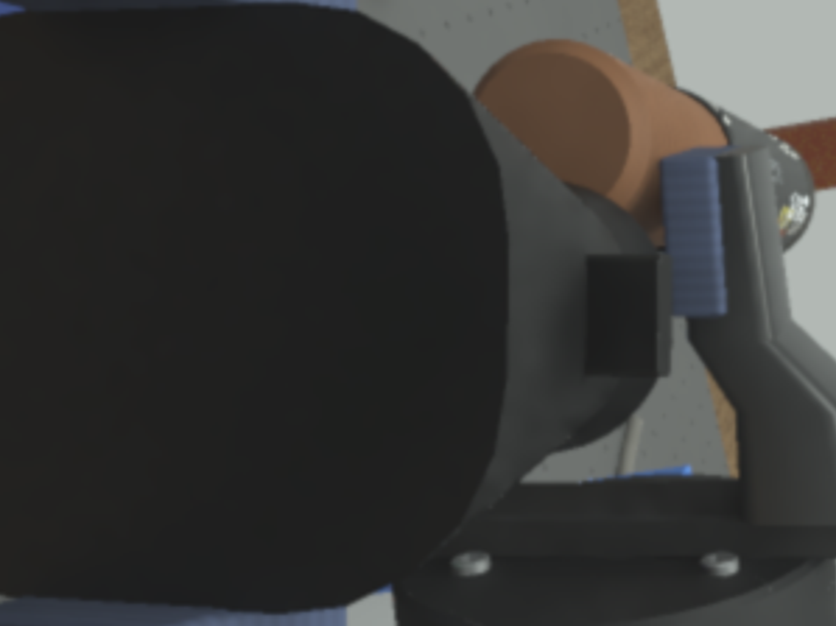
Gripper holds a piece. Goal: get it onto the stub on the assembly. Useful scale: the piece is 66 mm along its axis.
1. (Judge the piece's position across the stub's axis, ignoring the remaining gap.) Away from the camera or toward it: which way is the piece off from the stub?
toward

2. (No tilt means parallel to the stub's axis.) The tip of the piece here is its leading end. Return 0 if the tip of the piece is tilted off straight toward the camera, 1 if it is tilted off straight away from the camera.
0

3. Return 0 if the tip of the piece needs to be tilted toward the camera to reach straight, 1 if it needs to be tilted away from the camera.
1

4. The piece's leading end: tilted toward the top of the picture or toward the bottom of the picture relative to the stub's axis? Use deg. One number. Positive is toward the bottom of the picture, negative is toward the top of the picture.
+1
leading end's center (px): (544, 316)
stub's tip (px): (549, 136)
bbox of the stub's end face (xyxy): [470, 52, 630, 218]
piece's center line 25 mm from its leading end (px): (435, 313)
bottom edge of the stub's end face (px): (540, 218)
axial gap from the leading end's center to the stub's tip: 3.0 mm
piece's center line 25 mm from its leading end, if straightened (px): (454, 321)
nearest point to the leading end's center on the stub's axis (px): (540, 133)
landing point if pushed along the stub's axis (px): (553, 316)
